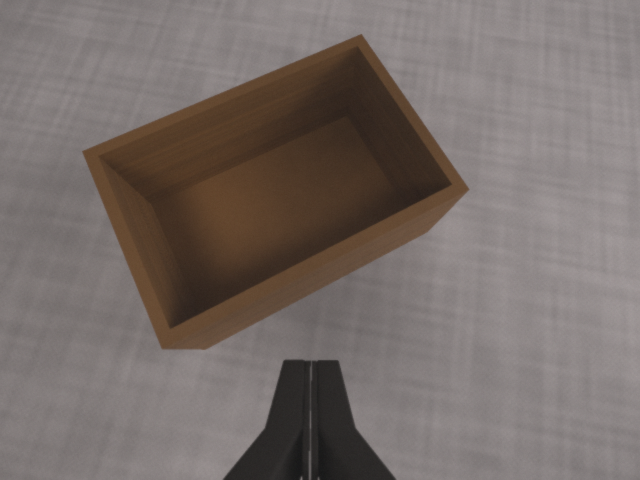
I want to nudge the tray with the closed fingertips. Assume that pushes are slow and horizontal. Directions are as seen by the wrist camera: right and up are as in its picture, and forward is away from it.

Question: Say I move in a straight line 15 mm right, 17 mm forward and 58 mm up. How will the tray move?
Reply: It slides, and turns counterclockwise by about 25° (seen from above).
